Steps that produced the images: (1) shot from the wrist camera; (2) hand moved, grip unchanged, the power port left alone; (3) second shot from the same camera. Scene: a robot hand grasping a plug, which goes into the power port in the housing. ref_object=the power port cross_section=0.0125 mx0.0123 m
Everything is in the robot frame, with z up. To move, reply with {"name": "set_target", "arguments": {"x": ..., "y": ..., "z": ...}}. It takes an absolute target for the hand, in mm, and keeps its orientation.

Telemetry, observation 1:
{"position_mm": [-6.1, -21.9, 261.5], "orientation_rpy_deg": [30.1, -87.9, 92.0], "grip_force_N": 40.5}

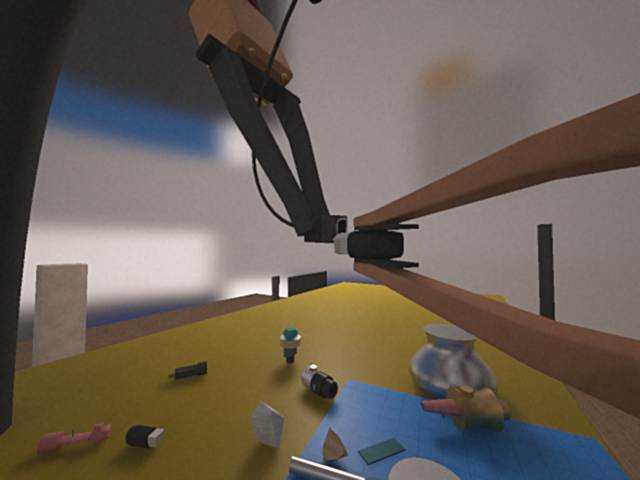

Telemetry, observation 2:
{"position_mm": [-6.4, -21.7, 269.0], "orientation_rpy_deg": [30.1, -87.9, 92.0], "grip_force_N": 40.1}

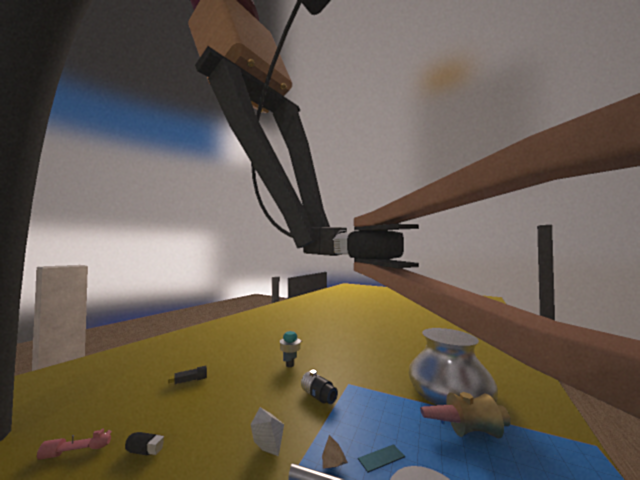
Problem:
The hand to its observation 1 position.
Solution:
{"name": "set_target", "arguments": {"x": -6.1, "y": -21.9, "z": 261.5}}
